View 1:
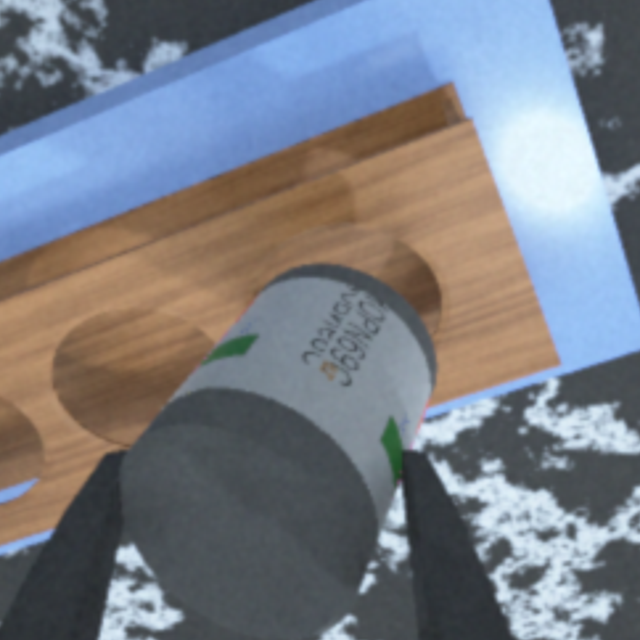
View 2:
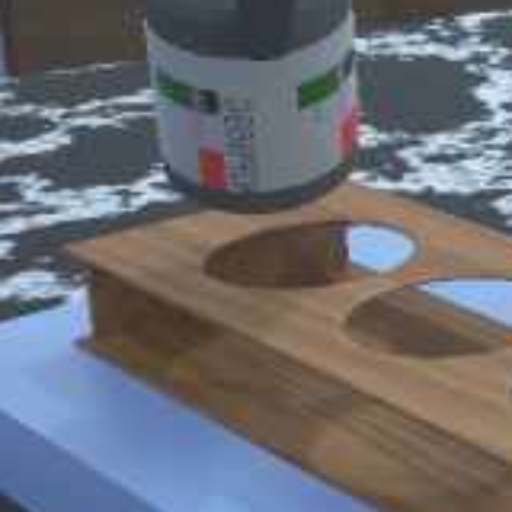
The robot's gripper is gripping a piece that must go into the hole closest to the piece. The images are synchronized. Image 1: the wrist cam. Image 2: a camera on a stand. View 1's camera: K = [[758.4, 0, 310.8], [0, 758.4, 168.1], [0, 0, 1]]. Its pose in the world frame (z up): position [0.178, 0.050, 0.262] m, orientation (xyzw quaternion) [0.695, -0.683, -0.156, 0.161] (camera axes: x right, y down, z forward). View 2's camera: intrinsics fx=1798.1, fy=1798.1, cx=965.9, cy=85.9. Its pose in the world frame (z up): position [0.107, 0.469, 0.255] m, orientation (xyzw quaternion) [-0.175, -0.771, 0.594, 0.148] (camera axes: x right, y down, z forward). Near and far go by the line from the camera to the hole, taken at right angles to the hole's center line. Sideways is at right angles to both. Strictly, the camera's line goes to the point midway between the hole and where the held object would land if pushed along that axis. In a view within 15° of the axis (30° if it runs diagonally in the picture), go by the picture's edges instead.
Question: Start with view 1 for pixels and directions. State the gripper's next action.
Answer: Swing the piece's tail end 21.4 degrees right and 4.4 degrees away from the camera, pivoting on its leading end. Move the piece 9 mm away from the camera. Then push it straight in.
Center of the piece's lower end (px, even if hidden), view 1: (342, 345)
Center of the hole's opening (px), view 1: (346, 312)
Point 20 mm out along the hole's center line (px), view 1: (351, 366)
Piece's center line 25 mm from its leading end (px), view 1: (299, 420)
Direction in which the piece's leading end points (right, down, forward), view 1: [0.36, -0.37, 0.86]
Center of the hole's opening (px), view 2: (309, 250)
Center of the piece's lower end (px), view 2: (263, 161)
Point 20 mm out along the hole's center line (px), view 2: (303, 170)
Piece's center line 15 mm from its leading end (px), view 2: (258, 109)
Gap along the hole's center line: 24 mm
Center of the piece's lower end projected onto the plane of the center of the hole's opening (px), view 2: (271, 258)
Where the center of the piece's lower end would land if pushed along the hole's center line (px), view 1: (338, 282)
